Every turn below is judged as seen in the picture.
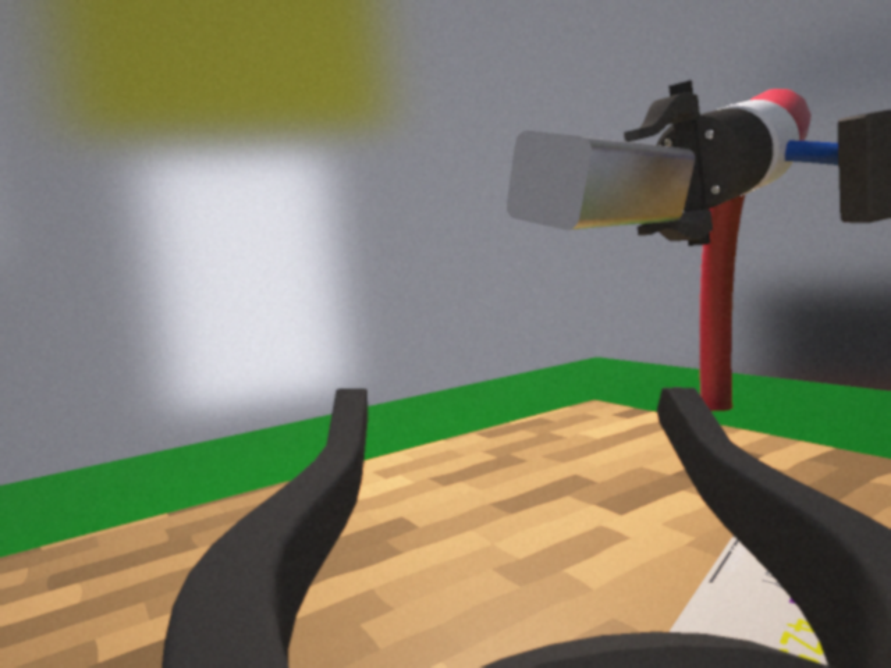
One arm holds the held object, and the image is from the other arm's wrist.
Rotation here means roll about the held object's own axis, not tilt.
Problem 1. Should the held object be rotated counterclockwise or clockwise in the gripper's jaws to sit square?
Counterclockwise
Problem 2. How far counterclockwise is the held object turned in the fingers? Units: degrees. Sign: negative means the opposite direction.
-17
